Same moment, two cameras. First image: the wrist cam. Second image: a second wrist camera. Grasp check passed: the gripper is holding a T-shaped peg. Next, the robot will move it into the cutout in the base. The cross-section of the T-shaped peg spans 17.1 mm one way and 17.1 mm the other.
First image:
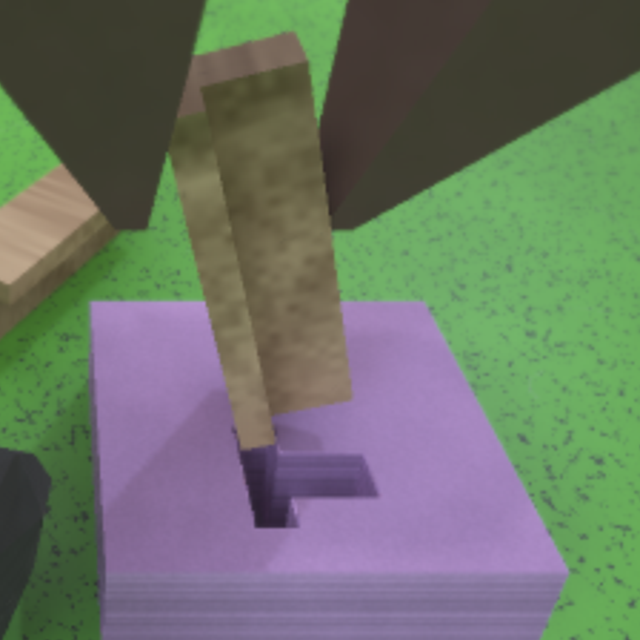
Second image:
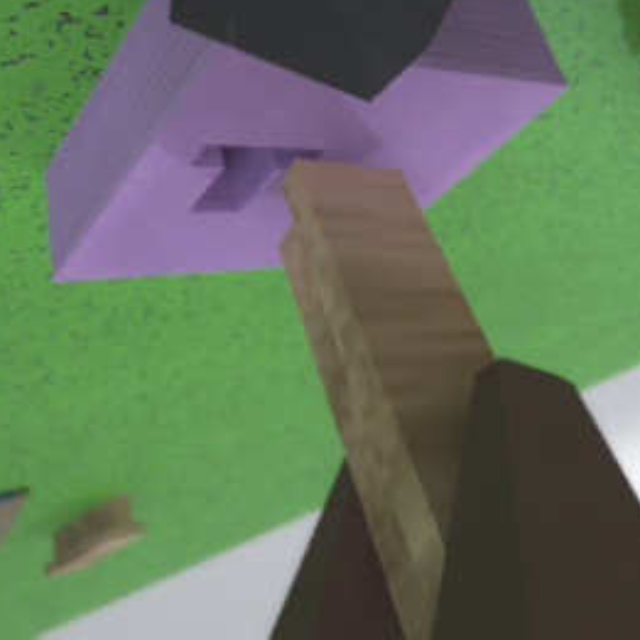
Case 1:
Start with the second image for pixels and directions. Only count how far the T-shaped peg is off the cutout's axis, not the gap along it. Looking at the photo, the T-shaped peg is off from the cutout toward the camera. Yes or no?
No
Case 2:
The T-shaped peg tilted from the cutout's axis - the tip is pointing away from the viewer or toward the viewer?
Away
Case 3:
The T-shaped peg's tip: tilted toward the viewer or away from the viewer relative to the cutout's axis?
Away
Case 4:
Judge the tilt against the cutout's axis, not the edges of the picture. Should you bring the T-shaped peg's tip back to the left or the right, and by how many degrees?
The right, 4°
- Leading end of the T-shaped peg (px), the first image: (288, 392)
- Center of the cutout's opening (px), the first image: (308, 474)
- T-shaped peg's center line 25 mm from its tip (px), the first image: (265, 270)
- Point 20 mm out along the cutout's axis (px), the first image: (329, 366)
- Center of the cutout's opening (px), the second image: (241, 182)
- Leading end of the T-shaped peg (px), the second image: (324, 207)
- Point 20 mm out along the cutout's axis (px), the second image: (272, 324)
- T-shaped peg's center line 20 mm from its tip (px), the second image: (370, 324)
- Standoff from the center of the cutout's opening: 4.4 mm
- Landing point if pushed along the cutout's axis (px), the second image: (316, 180)
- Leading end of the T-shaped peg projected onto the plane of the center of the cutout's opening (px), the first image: (285, 414)
